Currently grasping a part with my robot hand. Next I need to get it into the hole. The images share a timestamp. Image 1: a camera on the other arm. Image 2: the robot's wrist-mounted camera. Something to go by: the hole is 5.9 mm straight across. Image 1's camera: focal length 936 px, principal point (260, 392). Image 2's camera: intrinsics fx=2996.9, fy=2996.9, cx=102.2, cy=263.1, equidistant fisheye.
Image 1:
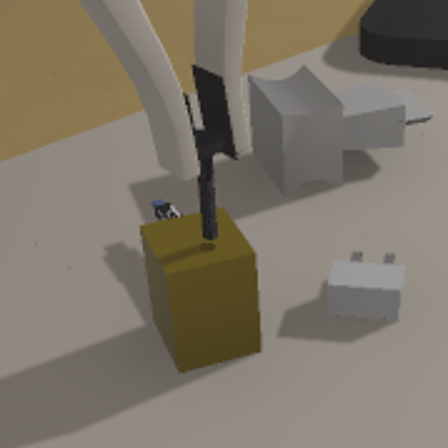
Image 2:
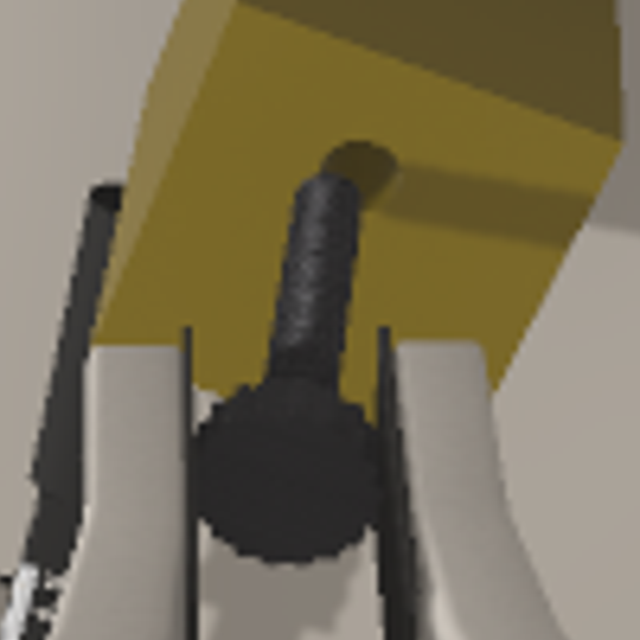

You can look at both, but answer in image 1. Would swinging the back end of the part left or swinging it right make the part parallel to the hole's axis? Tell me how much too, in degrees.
Left, 1 degree
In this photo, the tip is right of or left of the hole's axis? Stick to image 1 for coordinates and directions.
Right
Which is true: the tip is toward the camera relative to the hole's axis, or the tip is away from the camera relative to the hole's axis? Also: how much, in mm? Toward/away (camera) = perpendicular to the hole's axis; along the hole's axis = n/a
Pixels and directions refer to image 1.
Away, 1.5 mm
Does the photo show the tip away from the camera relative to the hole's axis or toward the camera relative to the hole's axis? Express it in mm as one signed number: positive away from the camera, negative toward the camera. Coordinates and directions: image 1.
1.5
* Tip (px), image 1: (210, 236)
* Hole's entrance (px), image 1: (206, 247)
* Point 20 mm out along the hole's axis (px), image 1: (200, 189)
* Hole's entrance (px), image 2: (360, 176)
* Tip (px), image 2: (328, 200)
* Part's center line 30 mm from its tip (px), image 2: (289, 460)
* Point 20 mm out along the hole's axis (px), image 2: (345, 338)
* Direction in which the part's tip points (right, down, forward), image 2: [0.14, -0.55, 0.82]
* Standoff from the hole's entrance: 2.8 mm
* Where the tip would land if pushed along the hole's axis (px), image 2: (331, 179)
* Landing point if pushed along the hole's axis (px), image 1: (211, 244)
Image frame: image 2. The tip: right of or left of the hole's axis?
Left
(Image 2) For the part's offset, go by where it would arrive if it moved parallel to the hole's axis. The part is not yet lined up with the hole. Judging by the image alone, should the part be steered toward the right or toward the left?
Toward the right
